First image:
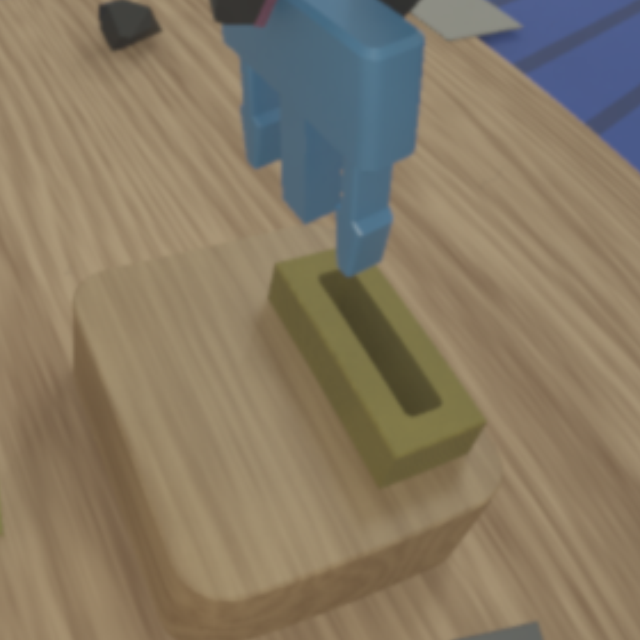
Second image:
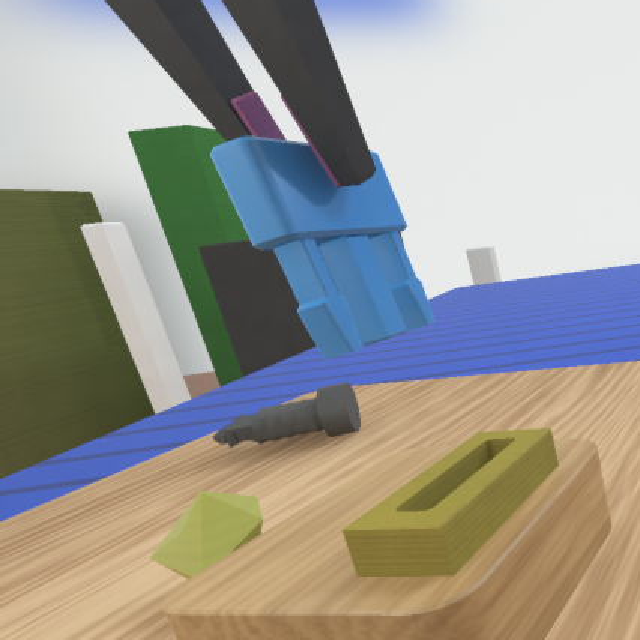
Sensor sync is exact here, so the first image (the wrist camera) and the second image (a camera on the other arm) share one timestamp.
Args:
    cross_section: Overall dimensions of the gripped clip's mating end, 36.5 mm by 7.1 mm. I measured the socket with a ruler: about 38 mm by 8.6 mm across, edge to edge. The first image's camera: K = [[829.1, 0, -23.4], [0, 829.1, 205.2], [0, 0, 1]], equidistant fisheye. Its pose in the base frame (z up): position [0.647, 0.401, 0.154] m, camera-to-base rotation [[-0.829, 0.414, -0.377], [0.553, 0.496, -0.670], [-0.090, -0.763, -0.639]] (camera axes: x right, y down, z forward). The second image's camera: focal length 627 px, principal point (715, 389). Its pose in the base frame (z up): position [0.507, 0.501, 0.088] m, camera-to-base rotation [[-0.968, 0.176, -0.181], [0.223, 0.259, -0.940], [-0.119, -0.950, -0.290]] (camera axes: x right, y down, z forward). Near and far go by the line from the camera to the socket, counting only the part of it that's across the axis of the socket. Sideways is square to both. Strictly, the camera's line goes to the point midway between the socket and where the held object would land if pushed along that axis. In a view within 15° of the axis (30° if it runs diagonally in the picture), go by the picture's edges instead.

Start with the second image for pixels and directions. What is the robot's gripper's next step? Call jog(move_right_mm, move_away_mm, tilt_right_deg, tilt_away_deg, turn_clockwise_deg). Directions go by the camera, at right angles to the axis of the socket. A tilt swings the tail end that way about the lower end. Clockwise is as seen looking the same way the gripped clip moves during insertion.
jog(8.3, -17.2, 8, -6, 4)
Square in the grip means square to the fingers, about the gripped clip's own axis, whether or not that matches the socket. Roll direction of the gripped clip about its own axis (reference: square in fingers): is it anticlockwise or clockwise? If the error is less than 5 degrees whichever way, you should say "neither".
anticlockwise
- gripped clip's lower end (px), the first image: (310, 206)
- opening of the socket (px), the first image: (377, 336)
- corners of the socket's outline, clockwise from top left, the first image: (314, 275), (349, 265), (445, 405), (408, 419)
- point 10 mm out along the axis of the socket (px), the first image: (391, 300)
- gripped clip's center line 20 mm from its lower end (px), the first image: (311, 109)
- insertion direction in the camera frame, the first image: [0.09, 0.76, 0.64]
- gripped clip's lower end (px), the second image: (385, 338)
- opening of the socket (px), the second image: (462, 470)
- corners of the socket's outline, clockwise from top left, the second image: (391, 512), (487, 439), (518, 437), (429, 510)
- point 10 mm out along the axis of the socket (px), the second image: (451, 429)
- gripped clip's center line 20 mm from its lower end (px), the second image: (348, 253)
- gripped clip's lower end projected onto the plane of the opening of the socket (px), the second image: (418, 457)
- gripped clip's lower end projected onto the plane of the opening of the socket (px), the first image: (282, 326)
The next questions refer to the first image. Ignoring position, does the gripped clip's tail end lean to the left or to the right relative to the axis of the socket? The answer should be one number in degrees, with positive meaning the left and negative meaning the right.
7
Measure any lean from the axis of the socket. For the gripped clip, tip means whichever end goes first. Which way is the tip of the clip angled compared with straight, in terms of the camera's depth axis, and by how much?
Away from the camera, 6°
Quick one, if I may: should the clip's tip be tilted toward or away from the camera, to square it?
Toward
